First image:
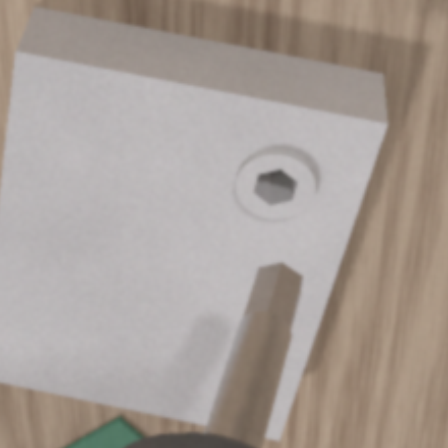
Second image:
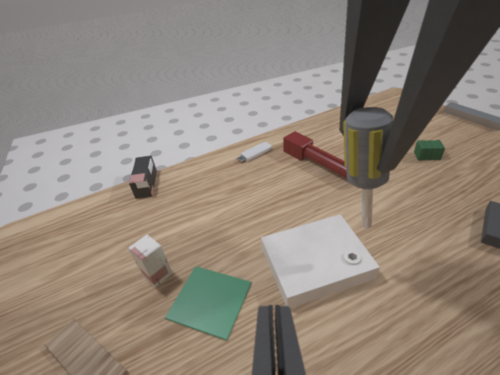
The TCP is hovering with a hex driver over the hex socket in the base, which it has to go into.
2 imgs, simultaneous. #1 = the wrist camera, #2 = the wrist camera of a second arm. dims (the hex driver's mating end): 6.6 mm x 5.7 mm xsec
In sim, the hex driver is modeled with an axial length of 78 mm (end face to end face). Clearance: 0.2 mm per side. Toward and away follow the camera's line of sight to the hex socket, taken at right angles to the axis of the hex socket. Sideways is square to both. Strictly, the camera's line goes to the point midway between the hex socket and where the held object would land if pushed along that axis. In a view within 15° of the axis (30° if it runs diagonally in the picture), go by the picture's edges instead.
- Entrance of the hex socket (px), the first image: (275, 187)
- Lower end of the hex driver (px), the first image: (280, 279)
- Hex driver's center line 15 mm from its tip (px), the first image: (256, 360)
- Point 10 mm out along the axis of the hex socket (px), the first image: (273, 227)
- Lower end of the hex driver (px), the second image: (366, 225)
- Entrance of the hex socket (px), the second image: (352, 256)
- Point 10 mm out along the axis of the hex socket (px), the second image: (354, 247)
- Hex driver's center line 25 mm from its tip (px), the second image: (367, 195)
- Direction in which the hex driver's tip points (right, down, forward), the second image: [0.17, 0.82, 0.54]
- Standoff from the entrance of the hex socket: 29 mm
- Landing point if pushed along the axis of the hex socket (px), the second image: (360, 253)
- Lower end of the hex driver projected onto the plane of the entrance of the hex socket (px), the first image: (284, 152)
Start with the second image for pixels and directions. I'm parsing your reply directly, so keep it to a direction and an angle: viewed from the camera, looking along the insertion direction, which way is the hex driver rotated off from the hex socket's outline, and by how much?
counterclockwise 8°
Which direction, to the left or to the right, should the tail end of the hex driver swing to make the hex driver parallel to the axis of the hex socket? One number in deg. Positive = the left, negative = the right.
-8
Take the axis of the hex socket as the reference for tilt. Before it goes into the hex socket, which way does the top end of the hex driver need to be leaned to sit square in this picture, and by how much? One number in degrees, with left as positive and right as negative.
-8°
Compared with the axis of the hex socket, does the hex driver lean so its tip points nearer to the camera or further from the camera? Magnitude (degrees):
5 degrees nearer
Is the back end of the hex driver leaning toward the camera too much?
No
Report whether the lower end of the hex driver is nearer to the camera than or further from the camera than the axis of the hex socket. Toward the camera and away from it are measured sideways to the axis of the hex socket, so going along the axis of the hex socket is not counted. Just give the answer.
Further
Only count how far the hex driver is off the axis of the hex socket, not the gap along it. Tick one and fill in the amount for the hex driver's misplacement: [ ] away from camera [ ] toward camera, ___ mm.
Away from camera, 4 mm
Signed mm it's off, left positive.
-5 mm
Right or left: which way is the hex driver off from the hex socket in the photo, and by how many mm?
Right, 5 mm
